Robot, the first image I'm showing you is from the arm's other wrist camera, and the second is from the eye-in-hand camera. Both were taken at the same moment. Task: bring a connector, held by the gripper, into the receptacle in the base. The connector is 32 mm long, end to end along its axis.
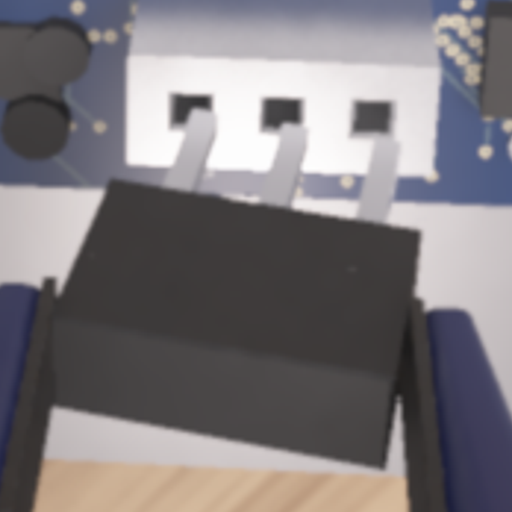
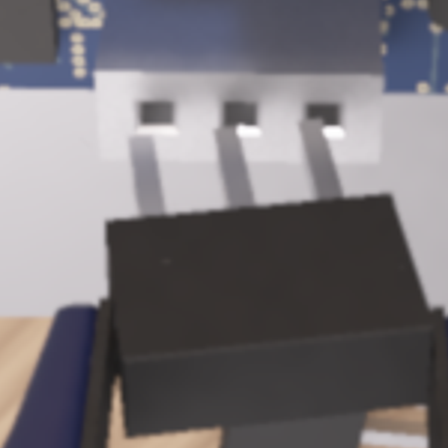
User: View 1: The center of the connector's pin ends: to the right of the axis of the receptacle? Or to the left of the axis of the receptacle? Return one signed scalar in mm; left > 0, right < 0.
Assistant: -1

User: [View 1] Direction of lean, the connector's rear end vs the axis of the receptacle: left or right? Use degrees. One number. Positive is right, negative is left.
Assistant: -10

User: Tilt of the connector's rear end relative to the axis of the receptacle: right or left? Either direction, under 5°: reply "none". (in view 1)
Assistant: left

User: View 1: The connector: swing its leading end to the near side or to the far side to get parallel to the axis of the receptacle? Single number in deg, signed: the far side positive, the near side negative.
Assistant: 3
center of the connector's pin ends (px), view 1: x=295, y=136
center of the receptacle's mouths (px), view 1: x=281, y=116
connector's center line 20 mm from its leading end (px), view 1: x=249, y=287
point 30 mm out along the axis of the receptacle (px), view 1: x=279, y=336
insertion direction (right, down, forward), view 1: [0.05, -0.41, 0.91]
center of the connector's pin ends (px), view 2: x=225, y=137
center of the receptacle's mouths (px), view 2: x=239, y=118
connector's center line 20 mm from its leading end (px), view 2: x=257, y=282
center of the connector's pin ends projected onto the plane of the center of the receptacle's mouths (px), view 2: x=226, y=116
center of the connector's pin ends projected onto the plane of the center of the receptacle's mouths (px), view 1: x=295, y=118
